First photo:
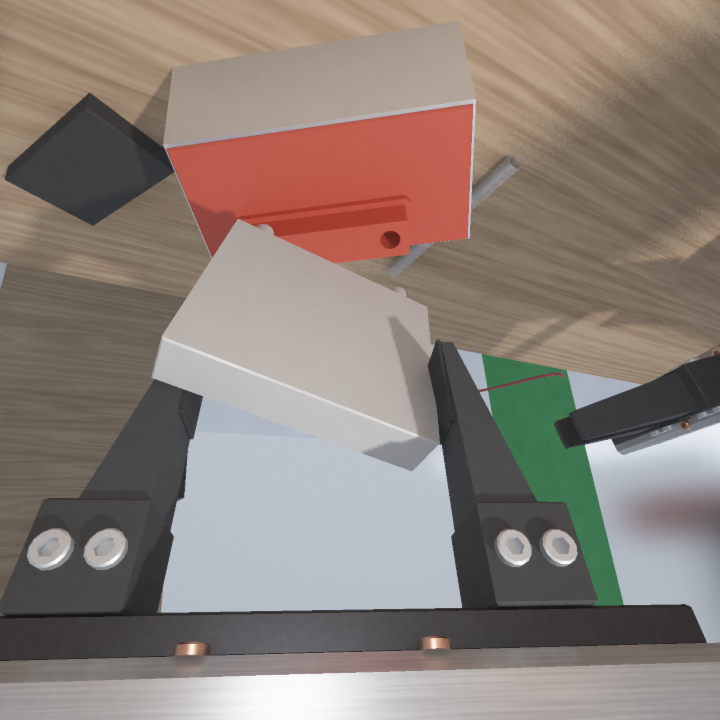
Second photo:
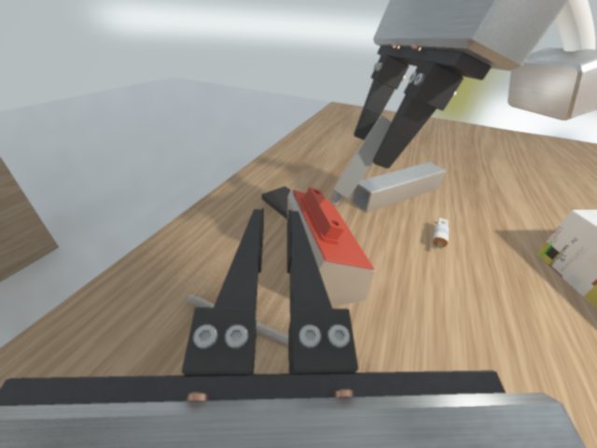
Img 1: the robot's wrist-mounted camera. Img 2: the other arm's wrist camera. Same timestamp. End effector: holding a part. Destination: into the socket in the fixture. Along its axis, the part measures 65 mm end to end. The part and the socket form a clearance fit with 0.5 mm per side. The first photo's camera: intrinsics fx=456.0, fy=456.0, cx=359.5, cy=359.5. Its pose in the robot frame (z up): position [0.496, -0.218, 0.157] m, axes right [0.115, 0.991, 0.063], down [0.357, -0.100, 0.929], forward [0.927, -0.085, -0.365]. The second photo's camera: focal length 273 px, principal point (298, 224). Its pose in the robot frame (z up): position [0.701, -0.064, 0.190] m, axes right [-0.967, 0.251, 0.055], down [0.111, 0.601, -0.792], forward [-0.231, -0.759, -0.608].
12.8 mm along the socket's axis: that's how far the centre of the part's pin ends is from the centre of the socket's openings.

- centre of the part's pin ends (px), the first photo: (333, 264)
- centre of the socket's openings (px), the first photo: (322, 248)
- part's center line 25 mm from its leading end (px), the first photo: (323, 307)
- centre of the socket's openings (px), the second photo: (325, 206)
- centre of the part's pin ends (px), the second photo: (336, 196)
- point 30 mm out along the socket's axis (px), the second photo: (343, 175)
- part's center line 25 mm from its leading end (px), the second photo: (354, 170)
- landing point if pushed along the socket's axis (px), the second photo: (328, 209)
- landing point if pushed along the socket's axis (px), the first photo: (334, 242)
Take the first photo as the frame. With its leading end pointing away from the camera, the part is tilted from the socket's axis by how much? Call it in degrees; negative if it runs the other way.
5
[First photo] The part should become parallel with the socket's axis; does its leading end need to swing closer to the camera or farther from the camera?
closer
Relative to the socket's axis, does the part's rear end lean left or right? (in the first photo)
left
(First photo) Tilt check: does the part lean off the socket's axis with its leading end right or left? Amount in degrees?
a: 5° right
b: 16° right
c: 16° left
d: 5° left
a
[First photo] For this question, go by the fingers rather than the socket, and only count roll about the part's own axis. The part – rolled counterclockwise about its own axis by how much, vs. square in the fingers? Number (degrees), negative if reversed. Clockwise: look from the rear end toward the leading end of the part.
-21
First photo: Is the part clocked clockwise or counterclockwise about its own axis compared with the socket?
clockwise
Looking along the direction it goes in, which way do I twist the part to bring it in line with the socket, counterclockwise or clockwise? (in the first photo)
Twist it 34° counterclockwise.
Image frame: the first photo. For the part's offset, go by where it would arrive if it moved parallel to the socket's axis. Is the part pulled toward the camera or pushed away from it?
pulled
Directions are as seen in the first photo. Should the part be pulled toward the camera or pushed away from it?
pushed
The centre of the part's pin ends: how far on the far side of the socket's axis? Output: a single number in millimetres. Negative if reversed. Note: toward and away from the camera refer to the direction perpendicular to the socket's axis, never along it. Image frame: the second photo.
-3
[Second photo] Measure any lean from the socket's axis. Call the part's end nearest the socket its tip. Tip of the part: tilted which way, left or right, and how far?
3° to the left
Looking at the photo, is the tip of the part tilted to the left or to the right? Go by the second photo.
To the left.
